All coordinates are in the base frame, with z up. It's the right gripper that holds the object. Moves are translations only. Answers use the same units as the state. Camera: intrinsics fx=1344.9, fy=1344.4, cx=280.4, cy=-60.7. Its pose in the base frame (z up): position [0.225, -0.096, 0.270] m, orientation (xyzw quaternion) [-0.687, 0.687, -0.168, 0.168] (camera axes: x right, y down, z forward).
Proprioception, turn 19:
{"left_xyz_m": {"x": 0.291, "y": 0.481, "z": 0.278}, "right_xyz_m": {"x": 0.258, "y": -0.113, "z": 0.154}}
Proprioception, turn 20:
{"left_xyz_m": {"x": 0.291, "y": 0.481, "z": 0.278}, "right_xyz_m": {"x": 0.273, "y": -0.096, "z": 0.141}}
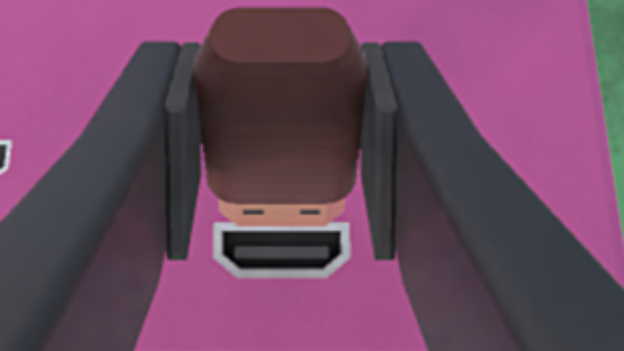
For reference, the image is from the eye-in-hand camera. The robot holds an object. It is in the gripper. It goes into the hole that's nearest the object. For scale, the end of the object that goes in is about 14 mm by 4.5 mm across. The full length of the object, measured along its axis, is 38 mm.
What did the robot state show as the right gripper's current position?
{"x": 0.273, "y": -0.096, "z": 0.141}
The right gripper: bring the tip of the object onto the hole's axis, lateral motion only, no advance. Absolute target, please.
{"x": 0.273, "y": -0.096, "z": 0.141}
